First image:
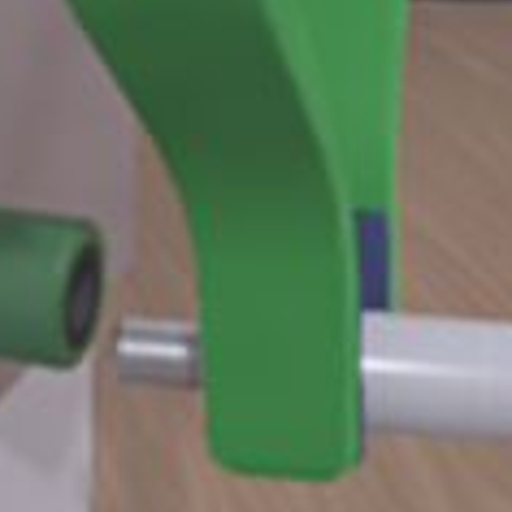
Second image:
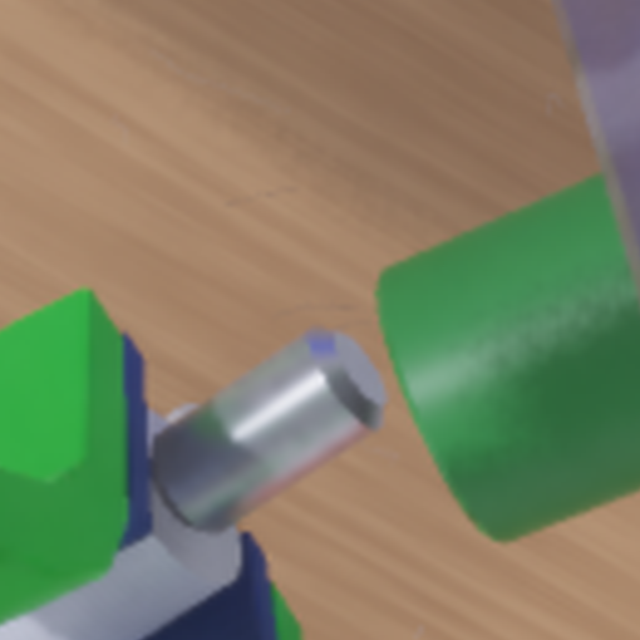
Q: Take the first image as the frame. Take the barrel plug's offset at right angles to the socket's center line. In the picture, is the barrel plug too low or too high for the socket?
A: It's too low in the picture.
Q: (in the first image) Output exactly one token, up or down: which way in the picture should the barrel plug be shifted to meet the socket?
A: up
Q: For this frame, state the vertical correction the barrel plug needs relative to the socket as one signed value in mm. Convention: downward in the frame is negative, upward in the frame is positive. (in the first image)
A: +4.0 mm
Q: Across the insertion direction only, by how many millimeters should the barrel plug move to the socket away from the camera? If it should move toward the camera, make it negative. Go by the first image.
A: -0.6 mm
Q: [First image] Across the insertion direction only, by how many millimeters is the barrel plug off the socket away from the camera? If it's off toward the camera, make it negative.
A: +0.6 mm
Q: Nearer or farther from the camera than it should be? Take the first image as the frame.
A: farther
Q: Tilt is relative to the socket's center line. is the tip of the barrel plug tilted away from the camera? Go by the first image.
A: no
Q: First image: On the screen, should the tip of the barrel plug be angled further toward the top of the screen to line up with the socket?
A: Yes
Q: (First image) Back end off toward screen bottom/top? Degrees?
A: Toward screen top, 4.3°
